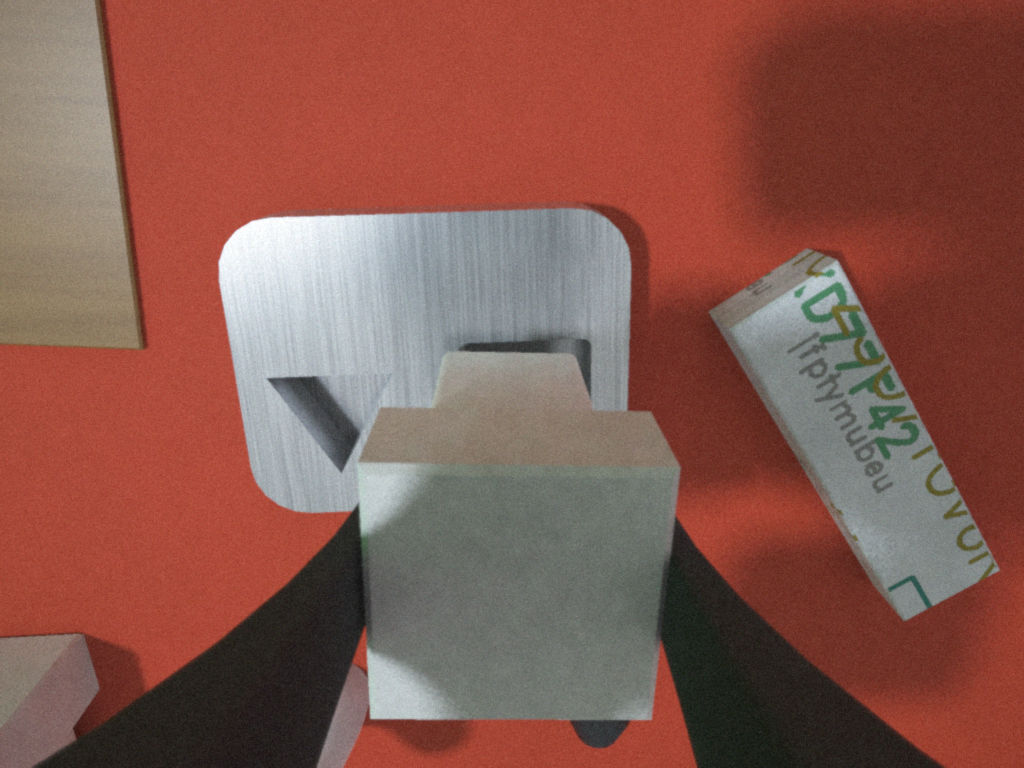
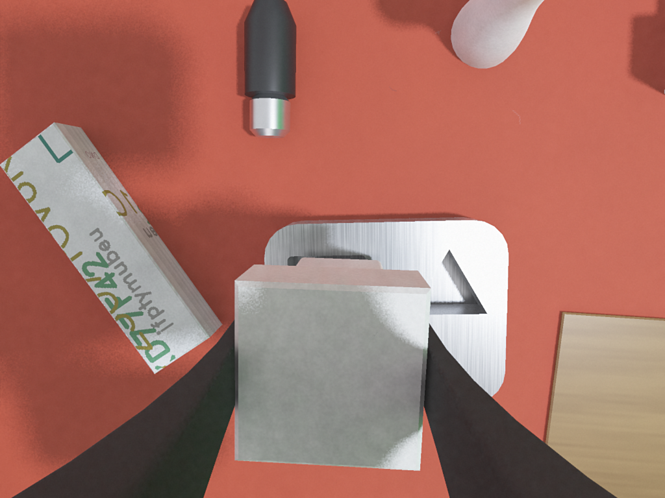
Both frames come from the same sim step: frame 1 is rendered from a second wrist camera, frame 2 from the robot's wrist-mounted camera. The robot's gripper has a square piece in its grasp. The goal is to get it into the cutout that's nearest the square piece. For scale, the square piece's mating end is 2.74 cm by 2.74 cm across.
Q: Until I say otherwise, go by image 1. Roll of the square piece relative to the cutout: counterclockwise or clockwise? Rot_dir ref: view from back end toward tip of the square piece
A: clockwise
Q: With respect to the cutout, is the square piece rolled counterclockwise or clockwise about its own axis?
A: clockwise
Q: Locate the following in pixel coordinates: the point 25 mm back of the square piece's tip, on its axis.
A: [510, 467]
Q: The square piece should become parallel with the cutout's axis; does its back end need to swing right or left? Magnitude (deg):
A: right, 1°
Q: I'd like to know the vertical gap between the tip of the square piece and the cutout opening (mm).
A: 7.0 mm
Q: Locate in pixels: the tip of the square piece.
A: [508, 415]
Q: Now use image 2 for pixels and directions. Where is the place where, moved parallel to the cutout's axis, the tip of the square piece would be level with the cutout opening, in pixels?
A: [340, 293]
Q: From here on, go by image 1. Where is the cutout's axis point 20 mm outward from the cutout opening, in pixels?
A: [533, 438]
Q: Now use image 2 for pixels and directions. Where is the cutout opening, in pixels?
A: [327, 294]
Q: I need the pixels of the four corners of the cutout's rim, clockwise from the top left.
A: [287, 256], [366, 255], [367, 331], [290, 332]
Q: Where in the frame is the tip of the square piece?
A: [339, 298]
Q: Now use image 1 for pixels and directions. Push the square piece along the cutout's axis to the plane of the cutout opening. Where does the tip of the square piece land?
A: [507, 403]
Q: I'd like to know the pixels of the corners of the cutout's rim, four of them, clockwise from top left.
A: [461, 343], [591, 338], [590, 456], [468, 461]
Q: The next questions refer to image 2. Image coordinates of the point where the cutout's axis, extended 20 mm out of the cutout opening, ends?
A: [323, 309]
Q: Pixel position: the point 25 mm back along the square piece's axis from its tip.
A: [336, 320]
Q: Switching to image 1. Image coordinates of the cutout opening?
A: [528, 401]
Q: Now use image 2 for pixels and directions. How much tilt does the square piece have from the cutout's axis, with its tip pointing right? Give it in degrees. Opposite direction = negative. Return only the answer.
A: -1
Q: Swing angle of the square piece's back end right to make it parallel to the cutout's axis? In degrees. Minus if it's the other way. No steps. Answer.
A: -1
